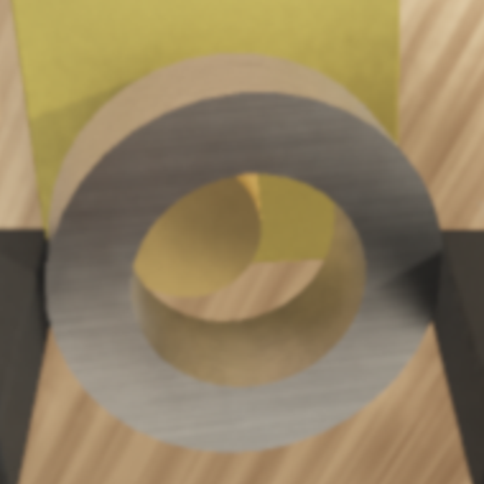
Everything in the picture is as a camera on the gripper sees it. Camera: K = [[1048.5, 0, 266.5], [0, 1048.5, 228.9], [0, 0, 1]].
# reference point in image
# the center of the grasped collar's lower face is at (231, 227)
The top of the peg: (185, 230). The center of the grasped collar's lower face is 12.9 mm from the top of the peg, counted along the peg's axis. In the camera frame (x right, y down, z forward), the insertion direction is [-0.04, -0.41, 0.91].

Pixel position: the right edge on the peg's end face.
(261, 232)
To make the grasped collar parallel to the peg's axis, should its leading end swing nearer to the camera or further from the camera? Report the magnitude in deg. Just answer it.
0°
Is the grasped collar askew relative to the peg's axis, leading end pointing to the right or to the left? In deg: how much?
7° left
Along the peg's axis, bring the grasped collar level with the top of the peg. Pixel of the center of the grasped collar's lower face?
(230, 190)
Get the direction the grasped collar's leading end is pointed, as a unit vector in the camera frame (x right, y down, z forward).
[-0.16, -0.40, 0.90]
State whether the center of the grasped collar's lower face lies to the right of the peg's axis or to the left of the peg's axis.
Right
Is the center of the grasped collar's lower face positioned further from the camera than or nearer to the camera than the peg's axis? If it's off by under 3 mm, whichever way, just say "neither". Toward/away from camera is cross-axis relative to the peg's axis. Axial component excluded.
Nearer
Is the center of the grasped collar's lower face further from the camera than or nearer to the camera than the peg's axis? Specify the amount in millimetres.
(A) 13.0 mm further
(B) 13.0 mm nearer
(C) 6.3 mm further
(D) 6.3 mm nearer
D
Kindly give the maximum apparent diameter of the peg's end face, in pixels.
152
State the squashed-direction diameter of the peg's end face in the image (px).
137
